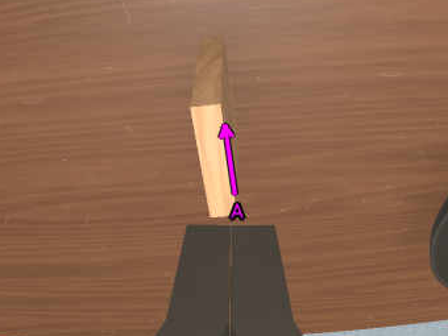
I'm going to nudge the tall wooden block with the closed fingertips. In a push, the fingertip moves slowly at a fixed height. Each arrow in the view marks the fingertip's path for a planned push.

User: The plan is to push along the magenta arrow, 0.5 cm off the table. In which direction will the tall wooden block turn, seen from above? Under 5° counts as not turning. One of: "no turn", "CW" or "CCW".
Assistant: no turn
